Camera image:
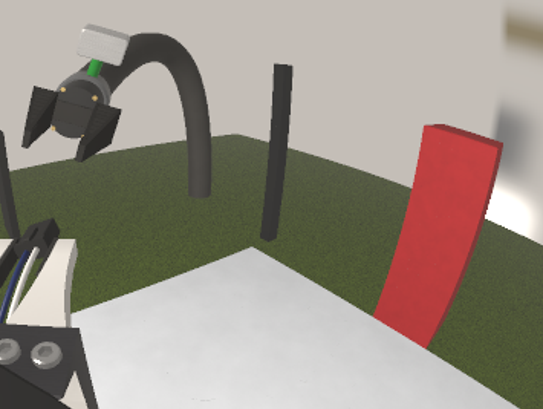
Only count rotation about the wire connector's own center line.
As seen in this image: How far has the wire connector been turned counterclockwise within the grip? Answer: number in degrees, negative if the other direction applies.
18

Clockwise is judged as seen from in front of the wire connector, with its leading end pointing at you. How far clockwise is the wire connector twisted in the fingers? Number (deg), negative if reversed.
18
